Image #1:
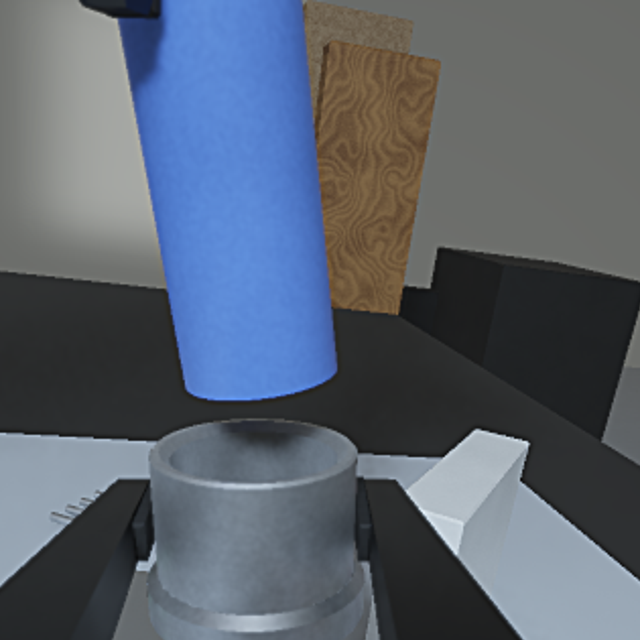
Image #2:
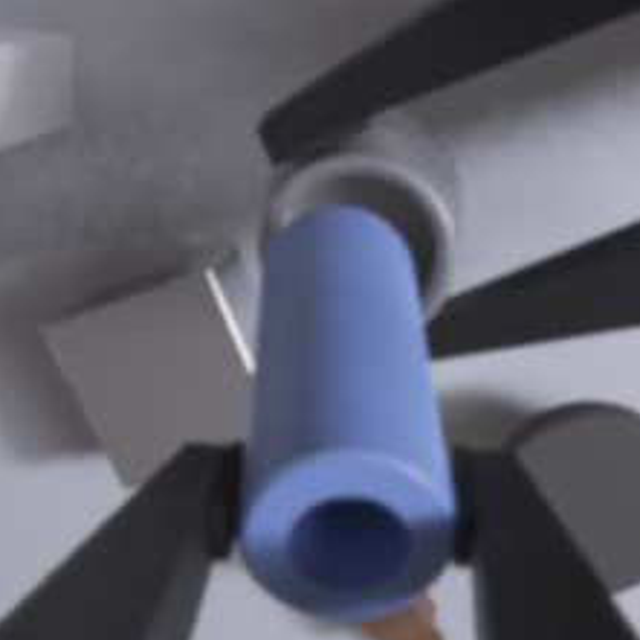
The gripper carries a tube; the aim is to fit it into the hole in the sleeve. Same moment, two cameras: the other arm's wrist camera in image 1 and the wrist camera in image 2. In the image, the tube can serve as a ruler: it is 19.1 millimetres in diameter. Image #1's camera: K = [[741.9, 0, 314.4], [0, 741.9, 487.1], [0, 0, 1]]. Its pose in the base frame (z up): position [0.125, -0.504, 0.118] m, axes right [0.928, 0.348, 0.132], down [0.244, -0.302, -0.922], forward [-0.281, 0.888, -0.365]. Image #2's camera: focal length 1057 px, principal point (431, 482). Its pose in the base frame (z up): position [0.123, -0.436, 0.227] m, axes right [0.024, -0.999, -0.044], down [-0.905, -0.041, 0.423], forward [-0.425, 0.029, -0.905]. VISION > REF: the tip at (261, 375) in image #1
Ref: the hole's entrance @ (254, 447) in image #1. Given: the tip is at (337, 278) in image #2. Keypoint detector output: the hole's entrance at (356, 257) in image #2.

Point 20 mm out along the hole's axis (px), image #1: (250, 286)
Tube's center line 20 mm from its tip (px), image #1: (237, 205)
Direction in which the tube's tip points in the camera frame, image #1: [0.11, 0.90, 0.42]
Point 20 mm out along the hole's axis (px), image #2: (346, 316)
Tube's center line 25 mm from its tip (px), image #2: (341, 383)
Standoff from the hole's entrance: 9.0 mm
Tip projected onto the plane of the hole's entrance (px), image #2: (342, 254)
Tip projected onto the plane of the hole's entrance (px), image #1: (262, 443)
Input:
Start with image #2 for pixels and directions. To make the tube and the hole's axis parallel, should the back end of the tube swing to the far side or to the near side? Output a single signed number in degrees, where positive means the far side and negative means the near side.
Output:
-4
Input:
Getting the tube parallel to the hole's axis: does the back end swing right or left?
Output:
Left
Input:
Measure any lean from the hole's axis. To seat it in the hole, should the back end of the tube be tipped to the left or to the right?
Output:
left
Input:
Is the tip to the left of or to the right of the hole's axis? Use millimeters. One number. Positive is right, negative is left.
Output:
-2.0
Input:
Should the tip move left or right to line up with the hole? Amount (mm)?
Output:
2.0 mm right
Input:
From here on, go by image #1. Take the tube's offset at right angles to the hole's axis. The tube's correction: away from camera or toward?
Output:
Toward the camera.
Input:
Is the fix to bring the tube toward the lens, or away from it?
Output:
Toward the lens, 1.6 mm.
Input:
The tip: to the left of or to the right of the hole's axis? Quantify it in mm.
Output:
1.1 mm right
